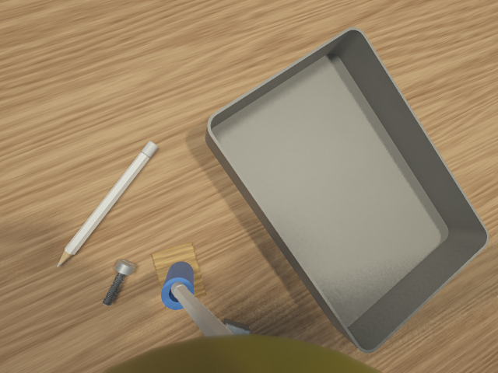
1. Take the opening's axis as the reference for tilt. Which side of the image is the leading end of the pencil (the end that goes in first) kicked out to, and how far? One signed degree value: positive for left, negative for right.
12.5°
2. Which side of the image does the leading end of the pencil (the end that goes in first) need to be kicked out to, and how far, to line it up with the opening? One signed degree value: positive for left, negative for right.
-12.5°
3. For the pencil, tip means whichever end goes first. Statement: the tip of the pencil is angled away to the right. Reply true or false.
false
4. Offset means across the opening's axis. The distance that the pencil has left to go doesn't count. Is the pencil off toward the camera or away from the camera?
toward the camera
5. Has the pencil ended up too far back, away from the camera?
No
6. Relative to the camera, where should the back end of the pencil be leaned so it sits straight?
Away from the camera
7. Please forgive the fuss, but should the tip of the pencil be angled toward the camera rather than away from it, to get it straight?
Yes
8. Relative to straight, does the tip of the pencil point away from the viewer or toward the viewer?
away
